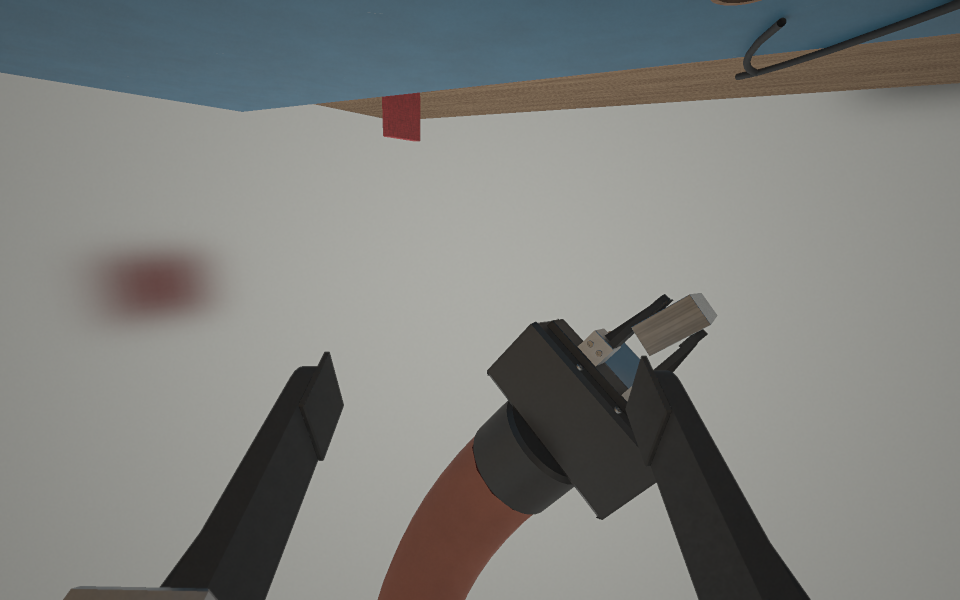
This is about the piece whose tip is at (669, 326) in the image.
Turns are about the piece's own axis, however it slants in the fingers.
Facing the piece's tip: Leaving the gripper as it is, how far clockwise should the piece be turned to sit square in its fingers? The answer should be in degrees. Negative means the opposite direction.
-12.8
